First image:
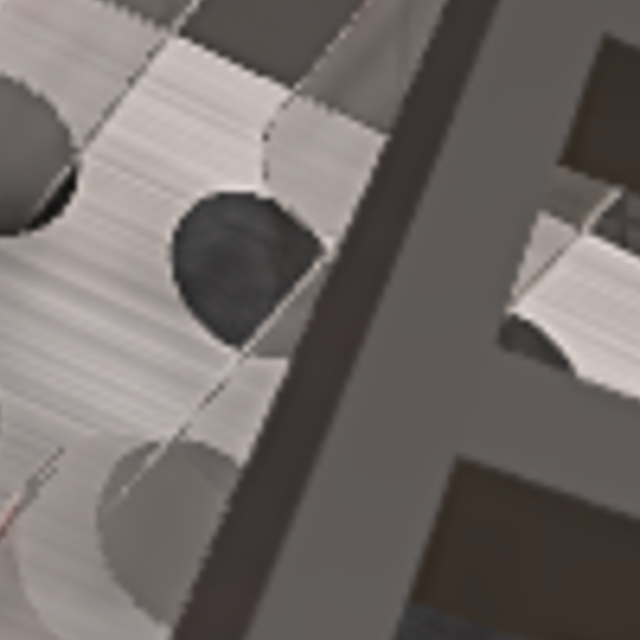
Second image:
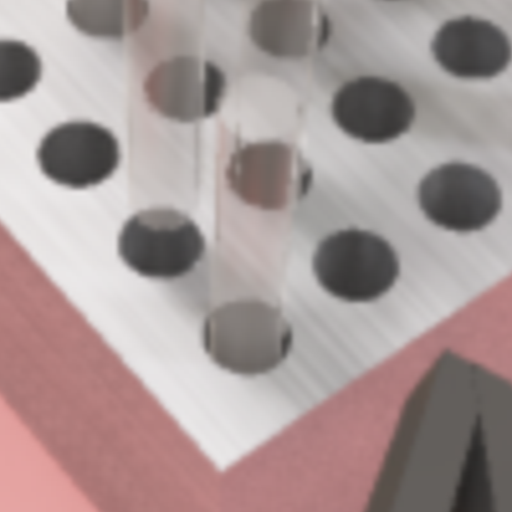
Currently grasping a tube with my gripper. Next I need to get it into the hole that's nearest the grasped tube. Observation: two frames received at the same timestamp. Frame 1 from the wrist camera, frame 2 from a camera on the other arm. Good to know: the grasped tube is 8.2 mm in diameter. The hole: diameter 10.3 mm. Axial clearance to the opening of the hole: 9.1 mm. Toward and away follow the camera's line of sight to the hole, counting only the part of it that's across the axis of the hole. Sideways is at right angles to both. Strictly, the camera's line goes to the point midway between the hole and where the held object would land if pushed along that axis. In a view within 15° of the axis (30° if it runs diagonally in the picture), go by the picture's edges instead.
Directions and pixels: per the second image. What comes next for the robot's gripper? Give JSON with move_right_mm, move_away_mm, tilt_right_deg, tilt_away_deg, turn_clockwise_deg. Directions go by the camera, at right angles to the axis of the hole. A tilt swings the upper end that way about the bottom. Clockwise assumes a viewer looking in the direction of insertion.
{"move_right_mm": -0.4, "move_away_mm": 0.5, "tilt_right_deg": 0, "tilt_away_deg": 0, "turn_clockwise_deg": 0}
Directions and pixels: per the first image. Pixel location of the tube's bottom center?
(322, 176)
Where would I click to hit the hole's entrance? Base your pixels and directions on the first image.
(255, 273)
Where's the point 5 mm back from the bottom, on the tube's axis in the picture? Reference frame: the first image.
(367, 123)
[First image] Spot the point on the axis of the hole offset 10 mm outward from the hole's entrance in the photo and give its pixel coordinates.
(341, 170)
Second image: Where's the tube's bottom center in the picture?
(164, 202)
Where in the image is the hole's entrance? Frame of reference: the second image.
(160, 243)
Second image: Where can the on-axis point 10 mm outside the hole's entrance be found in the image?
(160, 193)
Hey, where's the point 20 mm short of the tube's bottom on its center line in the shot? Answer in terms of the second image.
(164, 94)
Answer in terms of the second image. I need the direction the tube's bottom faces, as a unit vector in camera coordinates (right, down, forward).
[-0.03, 0.48, 0.88]
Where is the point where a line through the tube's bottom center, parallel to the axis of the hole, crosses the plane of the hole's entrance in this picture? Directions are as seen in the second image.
(164, 246)
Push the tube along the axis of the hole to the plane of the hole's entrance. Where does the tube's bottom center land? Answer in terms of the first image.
(245, 269)
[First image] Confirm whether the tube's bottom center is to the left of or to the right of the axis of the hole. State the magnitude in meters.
0.001 m left
